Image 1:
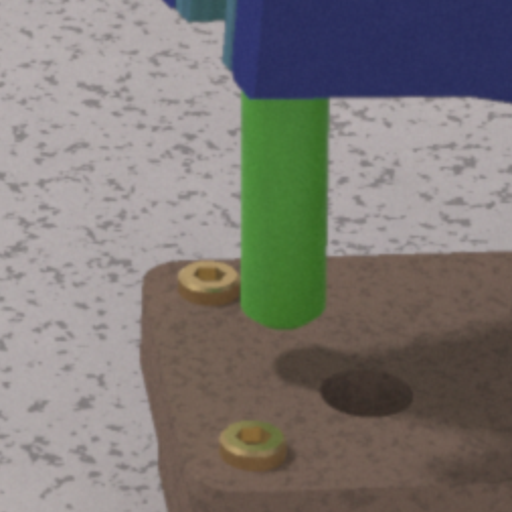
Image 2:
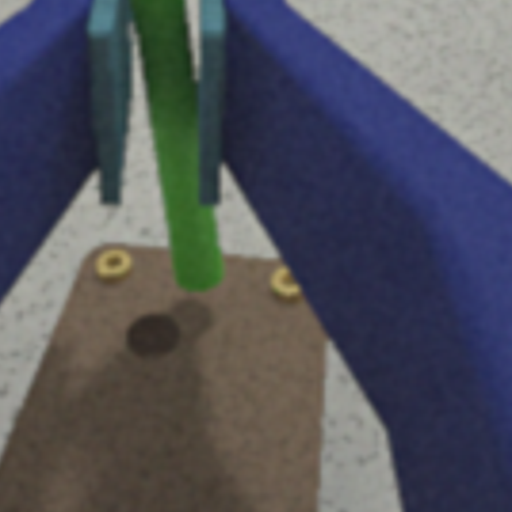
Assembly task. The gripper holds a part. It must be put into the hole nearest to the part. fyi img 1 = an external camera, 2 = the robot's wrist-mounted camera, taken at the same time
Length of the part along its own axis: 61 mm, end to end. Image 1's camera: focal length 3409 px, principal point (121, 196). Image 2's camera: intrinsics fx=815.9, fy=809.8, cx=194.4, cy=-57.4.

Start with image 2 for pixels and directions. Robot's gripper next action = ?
Swing the part's tail end 3° to the right and 4° nearer to the camera, pivoting on its lower end. Shift the part 7 mm to the left and 4 mm nearer to the camera. Then slide it straight in.

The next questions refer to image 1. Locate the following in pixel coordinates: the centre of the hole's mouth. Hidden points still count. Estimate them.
(366, 393)

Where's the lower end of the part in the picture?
(283, 313)

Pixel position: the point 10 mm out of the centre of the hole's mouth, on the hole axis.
(374, 284)

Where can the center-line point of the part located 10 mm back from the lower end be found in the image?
(284, 209)

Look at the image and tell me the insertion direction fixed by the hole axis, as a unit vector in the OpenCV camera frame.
[-0.03, 0.89, 0.46]

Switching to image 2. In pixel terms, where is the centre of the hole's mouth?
(153, 335)

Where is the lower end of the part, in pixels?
(200, 280)

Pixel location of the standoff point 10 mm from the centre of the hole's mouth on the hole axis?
(147, 279)

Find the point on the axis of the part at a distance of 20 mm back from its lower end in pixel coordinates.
(181, 158)

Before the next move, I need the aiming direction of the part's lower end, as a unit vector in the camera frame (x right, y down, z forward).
[0.12, 0.94, 0.33]

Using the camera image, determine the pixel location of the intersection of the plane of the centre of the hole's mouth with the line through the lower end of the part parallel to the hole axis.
(201, 303)

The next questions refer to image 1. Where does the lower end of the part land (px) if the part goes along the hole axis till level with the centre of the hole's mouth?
(280, 360)

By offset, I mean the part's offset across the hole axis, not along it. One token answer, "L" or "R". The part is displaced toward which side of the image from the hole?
L
